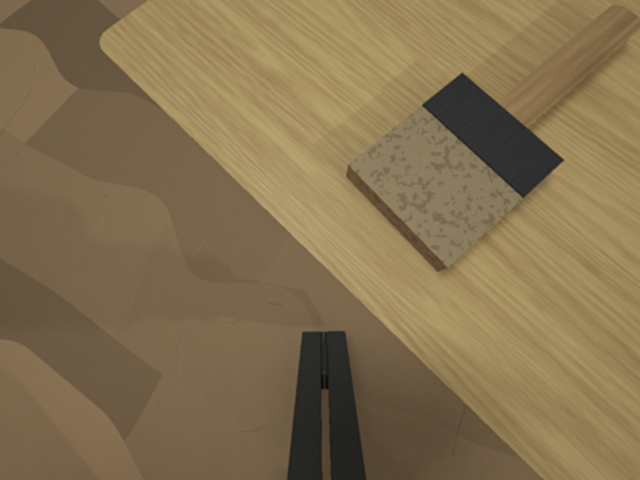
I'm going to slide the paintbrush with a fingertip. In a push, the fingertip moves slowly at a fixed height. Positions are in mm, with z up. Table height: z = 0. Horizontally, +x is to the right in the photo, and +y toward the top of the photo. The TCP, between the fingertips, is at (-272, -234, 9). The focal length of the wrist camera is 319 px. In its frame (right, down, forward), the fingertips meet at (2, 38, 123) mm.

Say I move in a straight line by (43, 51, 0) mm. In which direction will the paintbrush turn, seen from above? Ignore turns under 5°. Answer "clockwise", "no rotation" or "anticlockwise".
no rotation

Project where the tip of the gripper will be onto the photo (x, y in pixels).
(424, 214)

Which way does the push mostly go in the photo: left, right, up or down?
up

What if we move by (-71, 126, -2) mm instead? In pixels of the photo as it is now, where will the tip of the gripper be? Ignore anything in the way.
(178, 72)

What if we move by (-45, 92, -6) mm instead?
(229, 137)
